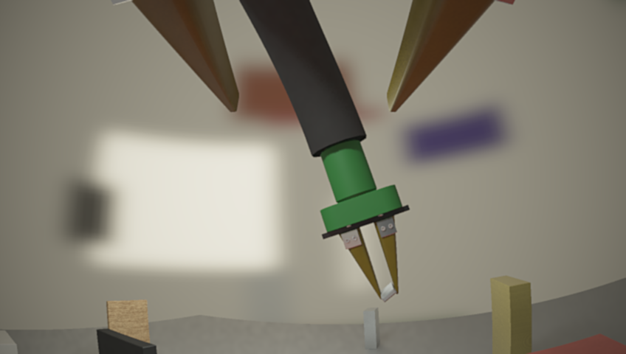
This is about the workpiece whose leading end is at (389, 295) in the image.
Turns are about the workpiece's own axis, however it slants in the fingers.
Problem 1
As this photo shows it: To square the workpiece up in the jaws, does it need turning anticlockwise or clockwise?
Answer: Clockwise

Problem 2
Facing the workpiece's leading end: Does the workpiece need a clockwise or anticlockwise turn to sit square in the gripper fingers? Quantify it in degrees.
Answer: 23 degrees clockwise

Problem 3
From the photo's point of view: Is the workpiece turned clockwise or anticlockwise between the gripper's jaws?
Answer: Anticlockwise
